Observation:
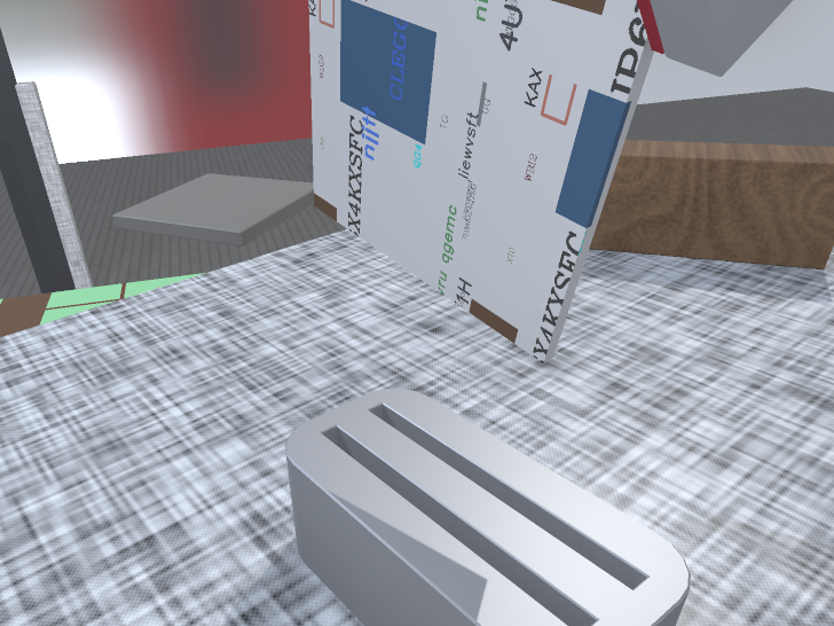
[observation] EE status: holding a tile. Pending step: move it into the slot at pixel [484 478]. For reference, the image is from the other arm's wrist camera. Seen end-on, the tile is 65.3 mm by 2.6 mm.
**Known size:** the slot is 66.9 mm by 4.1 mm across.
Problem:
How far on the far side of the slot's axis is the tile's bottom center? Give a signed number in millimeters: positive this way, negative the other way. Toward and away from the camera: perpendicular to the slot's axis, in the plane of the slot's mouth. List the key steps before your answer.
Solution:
Bottom at (417, 272), slot at (484, 478)
Gap along the axis ≈ 34.1 mm
Pushed straight in, it lands at (414, 414)
Its miss has a component of 58.9 px away from the camera
Scale that way ≈ 2.88 px/mm
Offset = 58.9 / 2.88 = 20.5 mm
Final answer: 20.5
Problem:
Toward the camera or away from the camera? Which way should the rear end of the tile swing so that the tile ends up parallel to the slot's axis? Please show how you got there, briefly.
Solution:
If it were straight, the tile would be seen about 67° from end-on
It's seen about 56° from end-on
Its rear end leans 67 - 56 = 11° toward the camera, so its bottom points away from the camera
Final answer: Away
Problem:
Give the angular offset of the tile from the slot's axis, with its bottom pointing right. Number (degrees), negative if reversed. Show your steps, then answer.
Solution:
Bottom at (417, 272)
30 mm back along its center line: (434, 116)
If it were straight, that would be at (420, 105)
The difference has a component of 15.8 px right
At about 6.07 px/mm, that's 15.8 / 6.07 = 2.6 mm
Its rear end leans asin(2.6 / 30) = 5° that way, so its bottom points left
Final answer: -5
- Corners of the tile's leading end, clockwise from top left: (314, 207), (323, 203), (551, 357), (541, 363)
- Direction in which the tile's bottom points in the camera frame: [0.00, 0.68, 0.73]
